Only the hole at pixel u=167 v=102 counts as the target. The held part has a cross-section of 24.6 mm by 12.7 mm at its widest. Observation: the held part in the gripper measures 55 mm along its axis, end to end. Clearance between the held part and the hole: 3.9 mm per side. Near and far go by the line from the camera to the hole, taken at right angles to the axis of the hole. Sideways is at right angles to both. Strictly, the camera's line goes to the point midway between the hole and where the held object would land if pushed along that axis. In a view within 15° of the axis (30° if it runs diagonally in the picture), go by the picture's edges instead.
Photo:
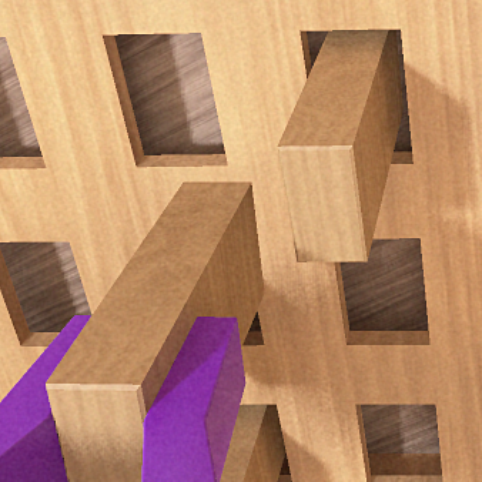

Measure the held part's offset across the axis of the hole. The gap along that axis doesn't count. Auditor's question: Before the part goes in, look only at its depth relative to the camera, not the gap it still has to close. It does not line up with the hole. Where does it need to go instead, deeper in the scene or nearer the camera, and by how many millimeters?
Nearer the camera, 1.8 mm
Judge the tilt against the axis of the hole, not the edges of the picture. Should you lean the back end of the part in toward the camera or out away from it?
away
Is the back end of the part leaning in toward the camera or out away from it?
toward
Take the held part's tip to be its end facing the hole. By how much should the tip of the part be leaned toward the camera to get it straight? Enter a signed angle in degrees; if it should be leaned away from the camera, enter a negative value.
5.0°
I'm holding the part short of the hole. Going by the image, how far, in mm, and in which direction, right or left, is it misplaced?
23.0 mm, right
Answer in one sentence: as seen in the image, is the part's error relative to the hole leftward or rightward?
Its error is rightward.
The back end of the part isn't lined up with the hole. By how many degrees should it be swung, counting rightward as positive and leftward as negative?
+2.7°
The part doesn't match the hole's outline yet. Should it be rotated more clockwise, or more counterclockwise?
It should be rotated more counterclockwise.
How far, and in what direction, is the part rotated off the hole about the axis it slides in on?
1.6 degrees clockwise
